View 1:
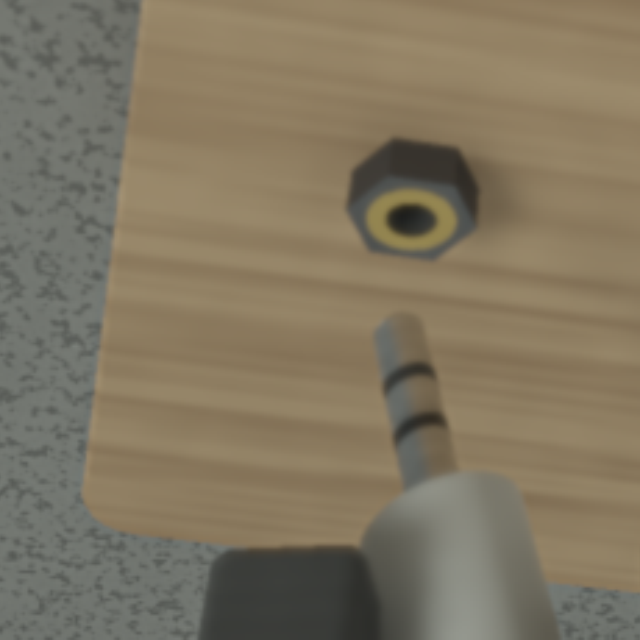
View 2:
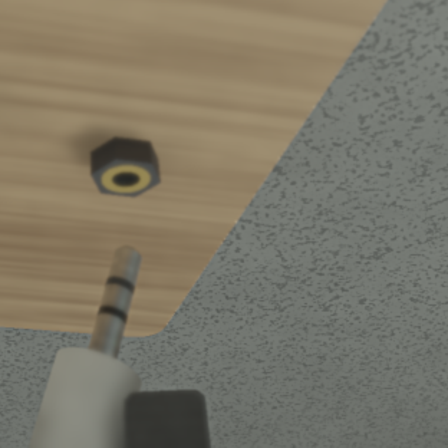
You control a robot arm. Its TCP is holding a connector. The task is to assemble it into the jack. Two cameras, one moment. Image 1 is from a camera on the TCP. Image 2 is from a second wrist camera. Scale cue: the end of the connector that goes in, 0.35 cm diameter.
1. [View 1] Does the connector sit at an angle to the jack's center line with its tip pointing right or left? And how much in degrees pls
17° left
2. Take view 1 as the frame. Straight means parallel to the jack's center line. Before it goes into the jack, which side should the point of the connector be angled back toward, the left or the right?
It should be angled back toward the right.
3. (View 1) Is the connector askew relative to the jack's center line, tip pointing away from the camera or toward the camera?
away
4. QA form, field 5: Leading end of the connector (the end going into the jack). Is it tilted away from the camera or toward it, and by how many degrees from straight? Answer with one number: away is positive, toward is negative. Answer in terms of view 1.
3°
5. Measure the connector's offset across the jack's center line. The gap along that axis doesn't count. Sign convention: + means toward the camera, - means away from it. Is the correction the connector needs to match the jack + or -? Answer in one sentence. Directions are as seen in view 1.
The correction is -.
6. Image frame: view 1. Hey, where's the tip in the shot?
(396, 325)
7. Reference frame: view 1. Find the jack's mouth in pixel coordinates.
(411, 219)
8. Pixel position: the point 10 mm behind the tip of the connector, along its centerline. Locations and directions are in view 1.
(427, 464)
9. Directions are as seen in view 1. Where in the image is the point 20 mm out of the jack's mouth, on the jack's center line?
(379, 499)
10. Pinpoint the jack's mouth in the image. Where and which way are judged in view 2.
(125, 179)
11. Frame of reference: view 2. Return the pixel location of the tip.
(129, 250)
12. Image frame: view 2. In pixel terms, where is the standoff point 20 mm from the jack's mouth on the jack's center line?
(134, 338)
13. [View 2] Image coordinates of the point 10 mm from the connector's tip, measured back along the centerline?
(108, 332)
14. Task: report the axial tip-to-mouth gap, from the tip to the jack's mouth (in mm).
9.2
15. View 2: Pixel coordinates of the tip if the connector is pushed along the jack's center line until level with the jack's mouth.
(125, 184)
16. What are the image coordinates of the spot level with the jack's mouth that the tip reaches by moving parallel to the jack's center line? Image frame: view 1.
(409, 208)
